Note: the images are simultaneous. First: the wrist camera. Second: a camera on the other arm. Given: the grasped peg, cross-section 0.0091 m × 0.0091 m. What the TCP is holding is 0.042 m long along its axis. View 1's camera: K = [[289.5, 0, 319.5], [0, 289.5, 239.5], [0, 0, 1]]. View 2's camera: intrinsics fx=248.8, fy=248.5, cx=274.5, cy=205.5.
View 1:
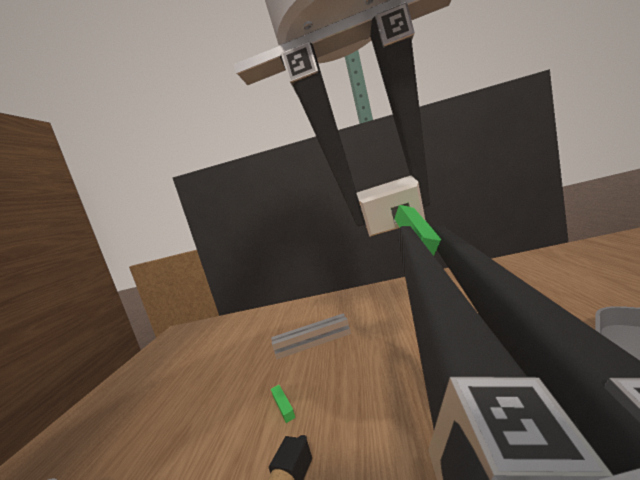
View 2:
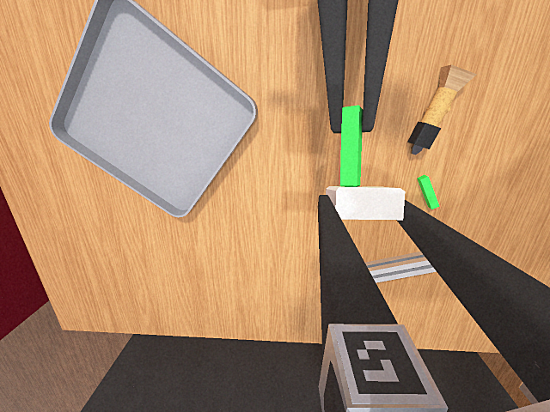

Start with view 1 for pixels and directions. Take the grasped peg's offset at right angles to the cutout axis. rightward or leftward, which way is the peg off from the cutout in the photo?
rightward
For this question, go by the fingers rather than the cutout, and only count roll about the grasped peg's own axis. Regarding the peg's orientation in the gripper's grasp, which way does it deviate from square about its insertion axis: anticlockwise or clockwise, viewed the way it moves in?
Clockwise
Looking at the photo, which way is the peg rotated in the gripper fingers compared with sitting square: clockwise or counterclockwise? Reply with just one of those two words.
clockwise
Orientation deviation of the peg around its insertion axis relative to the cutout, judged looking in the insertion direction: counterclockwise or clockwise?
clockwise
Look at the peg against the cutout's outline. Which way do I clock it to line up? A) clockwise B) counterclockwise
B
